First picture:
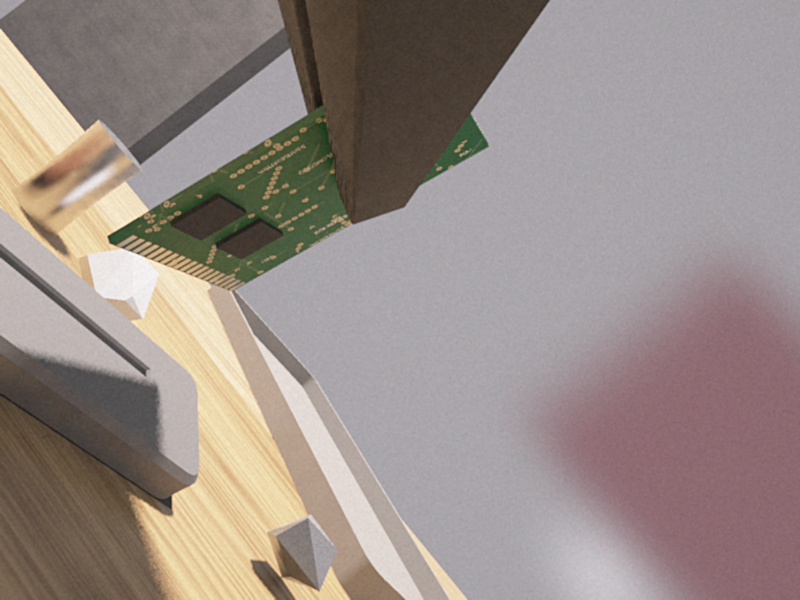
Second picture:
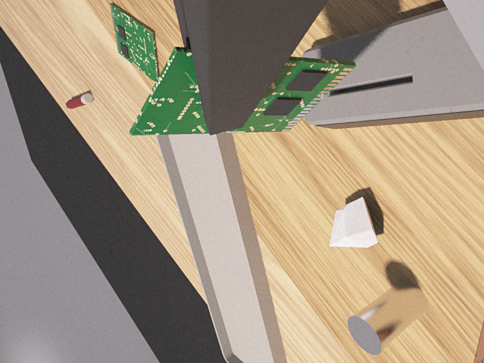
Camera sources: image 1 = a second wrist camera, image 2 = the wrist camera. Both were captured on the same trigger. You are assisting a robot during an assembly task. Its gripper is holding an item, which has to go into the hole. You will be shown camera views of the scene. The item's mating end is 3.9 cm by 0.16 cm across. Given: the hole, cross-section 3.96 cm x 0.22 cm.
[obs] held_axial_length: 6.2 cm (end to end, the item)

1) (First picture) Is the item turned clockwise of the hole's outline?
No.
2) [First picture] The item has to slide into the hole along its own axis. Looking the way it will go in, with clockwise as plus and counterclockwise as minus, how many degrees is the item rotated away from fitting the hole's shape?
-29°
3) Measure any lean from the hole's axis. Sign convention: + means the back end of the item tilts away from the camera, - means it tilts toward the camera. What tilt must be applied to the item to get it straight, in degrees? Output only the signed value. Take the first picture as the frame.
+2
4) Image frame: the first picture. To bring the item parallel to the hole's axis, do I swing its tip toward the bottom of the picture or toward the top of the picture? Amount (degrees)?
1 degree up
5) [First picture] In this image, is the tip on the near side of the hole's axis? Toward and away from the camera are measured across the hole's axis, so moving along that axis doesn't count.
no
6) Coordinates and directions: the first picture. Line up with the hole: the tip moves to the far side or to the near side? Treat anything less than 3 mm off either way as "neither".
near side
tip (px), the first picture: (176, 267)
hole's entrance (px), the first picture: (79, 316)
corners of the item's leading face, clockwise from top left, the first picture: (106, 236), (228, 285), (231, 292), (108, 244)
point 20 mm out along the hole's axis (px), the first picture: (168, 266)
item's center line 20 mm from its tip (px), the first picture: (263, 216)
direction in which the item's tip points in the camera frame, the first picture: [-0.86, 0.46, 0.20]
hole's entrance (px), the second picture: (365, 86)
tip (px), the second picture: (319, 99)
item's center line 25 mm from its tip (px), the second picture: (260, 98)
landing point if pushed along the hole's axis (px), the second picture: (359, 99)
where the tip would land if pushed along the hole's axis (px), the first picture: (94, 312)
